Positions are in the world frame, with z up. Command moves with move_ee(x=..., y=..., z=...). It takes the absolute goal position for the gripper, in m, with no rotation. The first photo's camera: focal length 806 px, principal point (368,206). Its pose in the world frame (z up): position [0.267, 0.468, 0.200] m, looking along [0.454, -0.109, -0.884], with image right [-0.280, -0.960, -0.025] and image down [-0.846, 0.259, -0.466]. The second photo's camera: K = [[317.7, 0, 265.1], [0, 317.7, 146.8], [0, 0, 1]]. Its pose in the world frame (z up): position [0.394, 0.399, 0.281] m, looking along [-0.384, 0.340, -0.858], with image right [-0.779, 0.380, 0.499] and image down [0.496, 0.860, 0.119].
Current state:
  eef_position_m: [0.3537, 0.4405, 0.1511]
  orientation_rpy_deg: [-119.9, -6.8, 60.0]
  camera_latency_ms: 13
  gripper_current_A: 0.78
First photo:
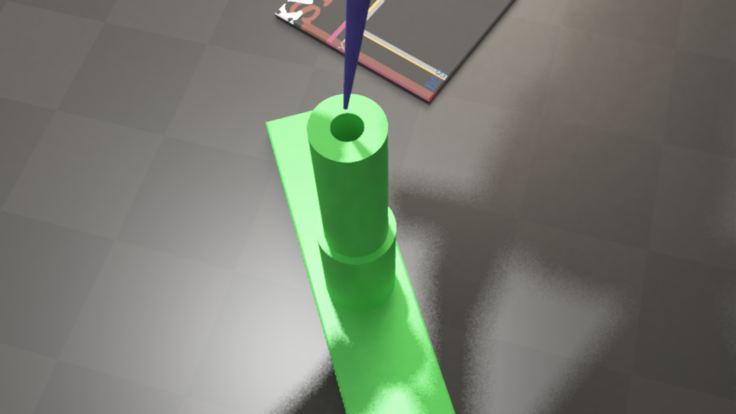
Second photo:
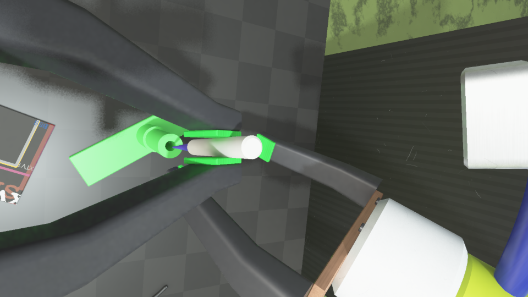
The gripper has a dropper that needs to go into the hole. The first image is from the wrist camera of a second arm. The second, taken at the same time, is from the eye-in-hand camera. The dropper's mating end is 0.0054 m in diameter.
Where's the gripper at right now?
[0.3537, 0.4405, 0.1511]
